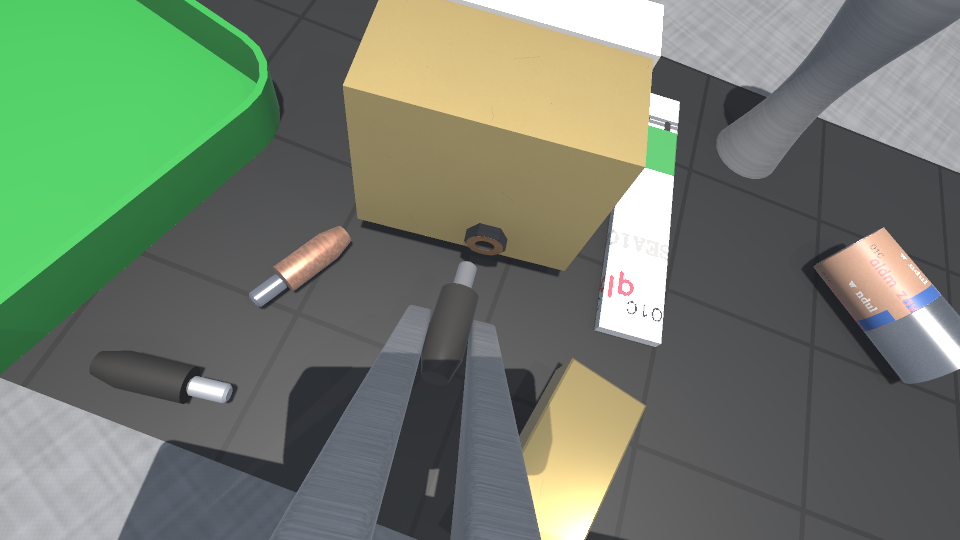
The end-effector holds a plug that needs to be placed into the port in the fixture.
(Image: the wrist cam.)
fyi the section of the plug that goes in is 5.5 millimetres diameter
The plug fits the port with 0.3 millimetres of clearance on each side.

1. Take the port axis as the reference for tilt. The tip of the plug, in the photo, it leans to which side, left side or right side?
right

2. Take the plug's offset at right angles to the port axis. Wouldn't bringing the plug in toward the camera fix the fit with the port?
No

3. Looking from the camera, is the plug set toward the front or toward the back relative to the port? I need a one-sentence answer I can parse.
It is set toward the front.

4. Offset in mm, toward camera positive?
3 mm

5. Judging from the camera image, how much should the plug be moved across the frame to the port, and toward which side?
4 mm toward the right

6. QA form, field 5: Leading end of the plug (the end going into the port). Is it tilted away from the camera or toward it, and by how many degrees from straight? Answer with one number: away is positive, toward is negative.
11°
